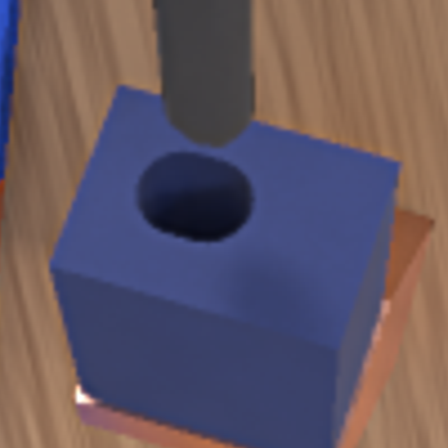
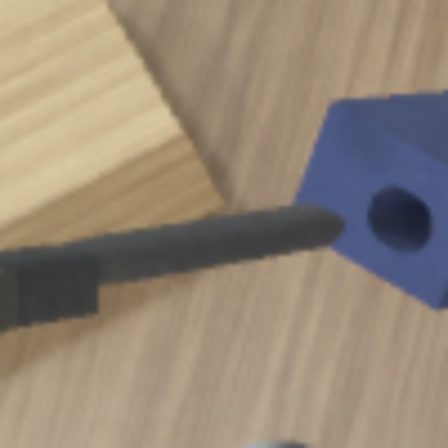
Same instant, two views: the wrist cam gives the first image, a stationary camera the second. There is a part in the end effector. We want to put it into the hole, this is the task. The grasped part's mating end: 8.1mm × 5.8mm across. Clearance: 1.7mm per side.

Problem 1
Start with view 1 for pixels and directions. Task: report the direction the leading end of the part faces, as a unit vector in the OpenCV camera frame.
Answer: [0.04, 0.24, 0.97]

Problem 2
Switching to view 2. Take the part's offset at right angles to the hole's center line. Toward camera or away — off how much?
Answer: 1.7 mm away from the camera.

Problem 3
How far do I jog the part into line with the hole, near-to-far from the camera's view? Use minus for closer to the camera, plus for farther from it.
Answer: -1.7 mm

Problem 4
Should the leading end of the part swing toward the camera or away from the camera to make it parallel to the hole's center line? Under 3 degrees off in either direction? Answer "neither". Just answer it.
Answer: neither

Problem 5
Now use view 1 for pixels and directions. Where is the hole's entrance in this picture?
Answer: x=194, y=196

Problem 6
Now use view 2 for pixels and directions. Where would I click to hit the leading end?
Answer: x=331, y=222

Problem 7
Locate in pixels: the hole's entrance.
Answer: x=400, y=220

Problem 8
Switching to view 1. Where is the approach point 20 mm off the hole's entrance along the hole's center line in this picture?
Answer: x=186, y=98

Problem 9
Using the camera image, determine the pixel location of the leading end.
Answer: x=210, y=129

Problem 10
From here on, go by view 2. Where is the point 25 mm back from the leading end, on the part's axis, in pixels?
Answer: x=226, y=240

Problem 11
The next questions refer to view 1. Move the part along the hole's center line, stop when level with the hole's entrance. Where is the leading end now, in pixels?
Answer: x=214, y=201

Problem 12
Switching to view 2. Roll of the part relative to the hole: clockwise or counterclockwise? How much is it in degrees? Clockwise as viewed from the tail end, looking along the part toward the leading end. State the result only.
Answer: 6 degrees counterclockwise

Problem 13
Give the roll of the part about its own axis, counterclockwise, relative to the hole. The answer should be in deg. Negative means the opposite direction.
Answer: 6

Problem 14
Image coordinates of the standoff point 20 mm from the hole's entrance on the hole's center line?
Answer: x=322, y=231

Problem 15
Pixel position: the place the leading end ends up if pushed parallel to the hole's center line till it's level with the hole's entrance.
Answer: x=389, y=214

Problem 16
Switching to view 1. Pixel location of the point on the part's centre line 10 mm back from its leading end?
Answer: x=207, y=73

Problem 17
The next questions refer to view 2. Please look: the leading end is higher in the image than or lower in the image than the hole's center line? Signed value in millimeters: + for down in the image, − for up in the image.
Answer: -1.1
